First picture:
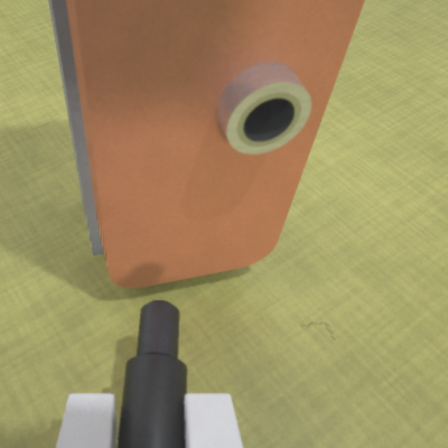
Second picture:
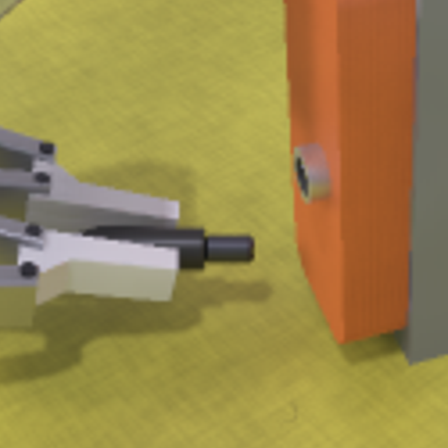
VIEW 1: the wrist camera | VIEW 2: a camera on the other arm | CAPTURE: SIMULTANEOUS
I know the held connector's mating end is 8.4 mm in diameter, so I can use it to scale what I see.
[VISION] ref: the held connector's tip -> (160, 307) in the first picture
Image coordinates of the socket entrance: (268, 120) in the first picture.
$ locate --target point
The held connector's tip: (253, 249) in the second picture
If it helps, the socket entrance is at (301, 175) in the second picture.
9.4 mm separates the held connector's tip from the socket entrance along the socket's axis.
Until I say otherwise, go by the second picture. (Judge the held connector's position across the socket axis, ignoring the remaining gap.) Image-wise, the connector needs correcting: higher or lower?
Higher
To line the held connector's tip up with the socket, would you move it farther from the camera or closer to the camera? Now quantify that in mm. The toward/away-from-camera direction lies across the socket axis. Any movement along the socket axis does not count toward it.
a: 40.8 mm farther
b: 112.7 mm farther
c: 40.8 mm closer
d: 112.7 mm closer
c
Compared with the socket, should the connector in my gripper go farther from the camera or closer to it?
It should go closer to the camera.
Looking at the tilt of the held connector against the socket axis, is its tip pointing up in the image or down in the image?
down
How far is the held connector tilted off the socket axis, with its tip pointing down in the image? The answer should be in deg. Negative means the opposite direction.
13
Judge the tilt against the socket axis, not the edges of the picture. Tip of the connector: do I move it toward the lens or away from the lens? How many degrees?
Away from the lens, 11°
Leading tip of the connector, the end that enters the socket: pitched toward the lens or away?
Toward the lens
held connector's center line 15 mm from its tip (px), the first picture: (156, 372)
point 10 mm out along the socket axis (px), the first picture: (292, 161)
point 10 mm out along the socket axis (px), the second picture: (263, 183)
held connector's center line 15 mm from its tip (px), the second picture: (200, 248)
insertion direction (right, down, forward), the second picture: [0.94, -0.21, 0.28]
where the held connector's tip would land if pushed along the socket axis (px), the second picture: (285, 241)
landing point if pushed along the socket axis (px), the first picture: (150, 272)
